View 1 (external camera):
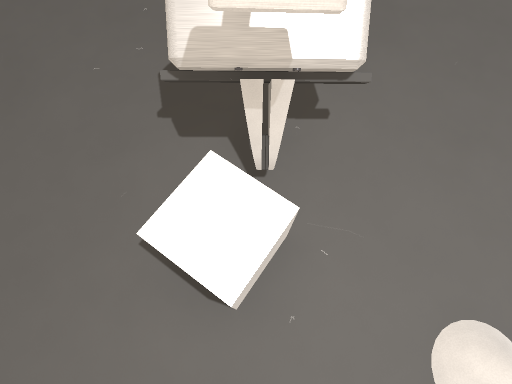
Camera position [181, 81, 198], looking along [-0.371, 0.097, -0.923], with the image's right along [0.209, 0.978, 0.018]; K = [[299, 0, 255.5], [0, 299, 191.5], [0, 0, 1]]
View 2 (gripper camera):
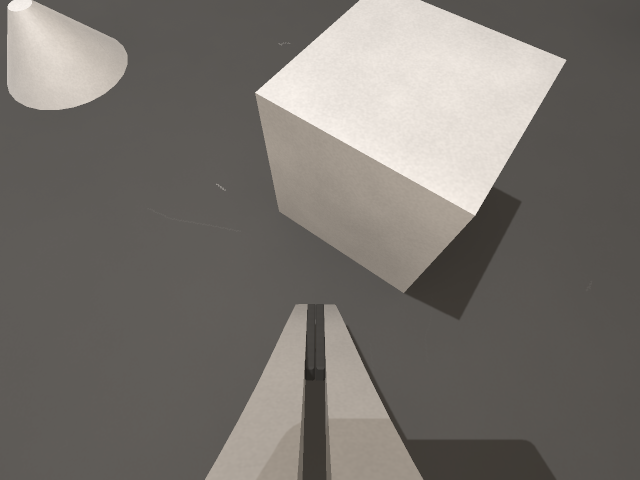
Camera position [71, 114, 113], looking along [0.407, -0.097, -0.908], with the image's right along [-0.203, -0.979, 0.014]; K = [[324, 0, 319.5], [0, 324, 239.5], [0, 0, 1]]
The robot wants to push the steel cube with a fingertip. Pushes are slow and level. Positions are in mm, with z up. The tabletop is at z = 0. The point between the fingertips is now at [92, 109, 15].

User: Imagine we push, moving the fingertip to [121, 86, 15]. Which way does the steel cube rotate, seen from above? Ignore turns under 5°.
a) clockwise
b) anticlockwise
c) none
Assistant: c

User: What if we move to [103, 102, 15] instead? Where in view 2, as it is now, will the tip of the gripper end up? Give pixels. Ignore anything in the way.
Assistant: [331, 269]

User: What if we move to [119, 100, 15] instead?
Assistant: [327, 224]
